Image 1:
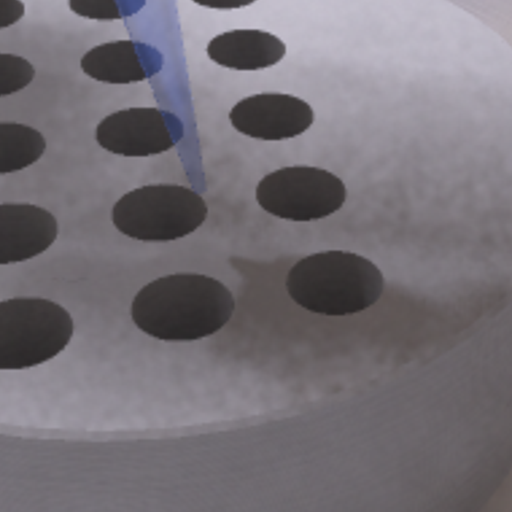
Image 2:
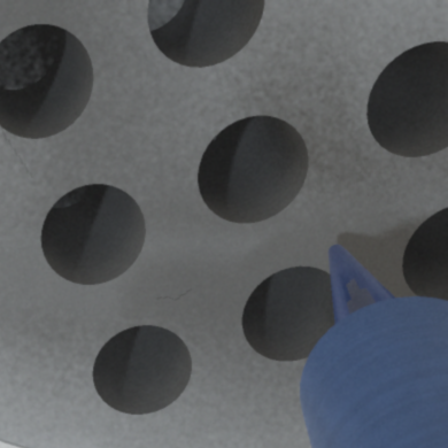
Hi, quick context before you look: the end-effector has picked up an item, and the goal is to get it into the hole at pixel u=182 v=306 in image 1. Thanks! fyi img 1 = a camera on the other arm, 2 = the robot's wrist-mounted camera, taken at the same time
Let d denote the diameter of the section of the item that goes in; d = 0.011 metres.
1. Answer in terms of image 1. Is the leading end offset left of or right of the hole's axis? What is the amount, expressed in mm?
3.5 mm right
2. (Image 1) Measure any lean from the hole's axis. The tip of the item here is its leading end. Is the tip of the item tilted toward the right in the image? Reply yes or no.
yes
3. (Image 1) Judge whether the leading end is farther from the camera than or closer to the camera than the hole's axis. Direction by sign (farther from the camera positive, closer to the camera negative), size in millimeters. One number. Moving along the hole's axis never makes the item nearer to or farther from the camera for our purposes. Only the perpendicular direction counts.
13.8
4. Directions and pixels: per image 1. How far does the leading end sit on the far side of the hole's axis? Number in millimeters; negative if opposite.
13.8
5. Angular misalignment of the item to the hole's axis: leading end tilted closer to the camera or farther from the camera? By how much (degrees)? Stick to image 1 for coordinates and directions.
4 deg closer
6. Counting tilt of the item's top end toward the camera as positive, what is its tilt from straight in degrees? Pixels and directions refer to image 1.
-4°
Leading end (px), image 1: x=200, y=190
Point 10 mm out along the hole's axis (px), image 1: x=180, y=258
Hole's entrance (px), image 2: x=294, y=314
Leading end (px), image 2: x=336, y=251
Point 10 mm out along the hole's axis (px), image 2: x=314, y=337
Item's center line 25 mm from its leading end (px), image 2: x=363, y=308
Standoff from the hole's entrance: 12.7 mm
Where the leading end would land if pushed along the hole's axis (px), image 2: x=307, y=227
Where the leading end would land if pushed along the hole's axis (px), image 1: x=202, y=250
